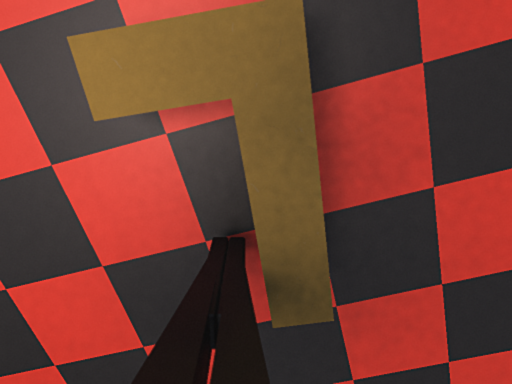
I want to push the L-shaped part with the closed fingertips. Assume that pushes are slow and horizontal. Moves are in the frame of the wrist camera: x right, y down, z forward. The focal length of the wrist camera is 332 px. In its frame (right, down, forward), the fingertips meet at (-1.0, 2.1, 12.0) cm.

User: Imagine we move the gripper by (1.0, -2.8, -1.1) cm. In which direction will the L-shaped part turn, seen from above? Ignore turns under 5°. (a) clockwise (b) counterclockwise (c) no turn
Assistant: b

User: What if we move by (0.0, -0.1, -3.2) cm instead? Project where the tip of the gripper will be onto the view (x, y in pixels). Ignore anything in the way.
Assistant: (219, 269)

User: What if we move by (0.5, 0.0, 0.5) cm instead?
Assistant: (242, 247)
